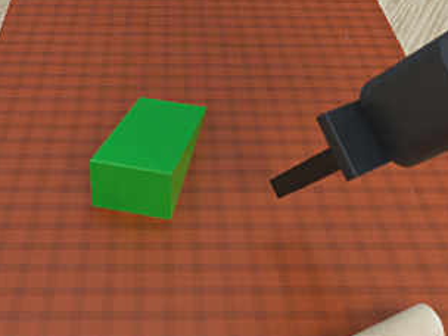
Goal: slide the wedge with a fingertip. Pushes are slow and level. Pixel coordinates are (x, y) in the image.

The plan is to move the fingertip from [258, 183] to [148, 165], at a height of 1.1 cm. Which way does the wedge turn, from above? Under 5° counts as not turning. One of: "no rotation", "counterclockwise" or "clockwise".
clockwise

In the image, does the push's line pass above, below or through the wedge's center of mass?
Below it
